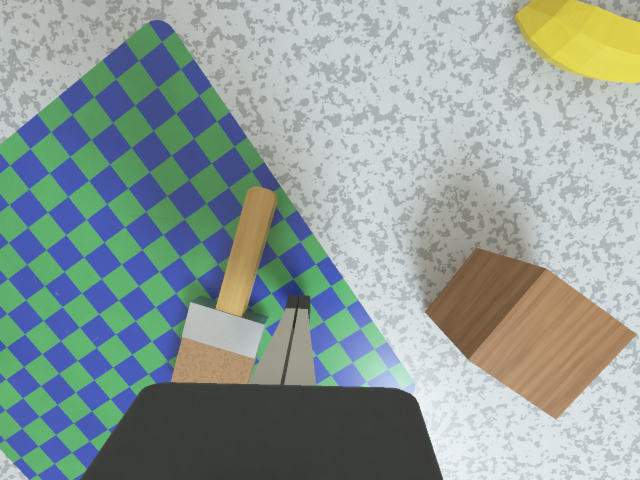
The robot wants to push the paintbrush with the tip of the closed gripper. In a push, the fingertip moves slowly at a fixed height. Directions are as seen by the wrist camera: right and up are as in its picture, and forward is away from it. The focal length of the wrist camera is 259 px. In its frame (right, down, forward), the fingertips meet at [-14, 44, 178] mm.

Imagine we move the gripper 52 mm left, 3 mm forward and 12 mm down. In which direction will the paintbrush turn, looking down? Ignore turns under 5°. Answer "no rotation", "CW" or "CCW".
no rotation

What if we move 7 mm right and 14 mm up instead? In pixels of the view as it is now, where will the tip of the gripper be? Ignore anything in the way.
[309, 283]
